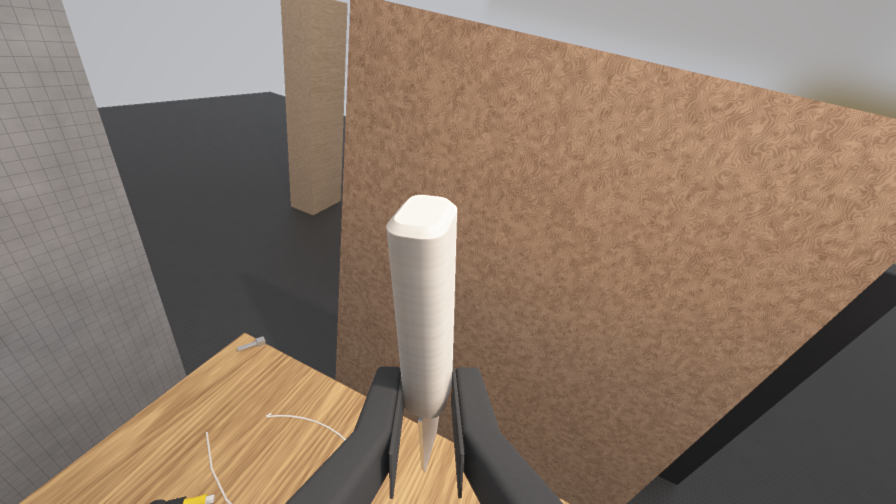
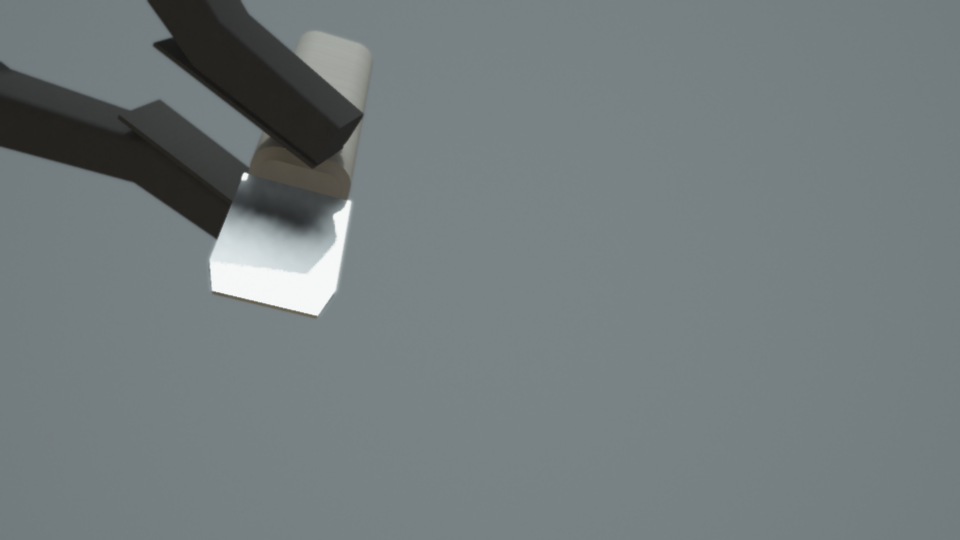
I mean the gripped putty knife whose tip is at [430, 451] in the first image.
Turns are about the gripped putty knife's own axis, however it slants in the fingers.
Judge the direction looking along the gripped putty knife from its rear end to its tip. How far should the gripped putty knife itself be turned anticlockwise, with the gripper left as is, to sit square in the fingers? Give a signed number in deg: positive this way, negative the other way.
15.4

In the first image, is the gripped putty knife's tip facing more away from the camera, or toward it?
away

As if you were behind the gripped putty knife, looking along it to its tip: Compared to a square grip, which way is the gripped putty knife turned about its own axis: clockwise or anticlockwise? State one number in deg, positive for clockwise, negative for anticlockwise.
15.4

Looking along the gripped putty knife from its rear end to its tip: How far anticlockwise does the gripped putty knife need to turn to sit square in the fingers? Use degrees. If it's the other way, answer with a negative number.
15.4
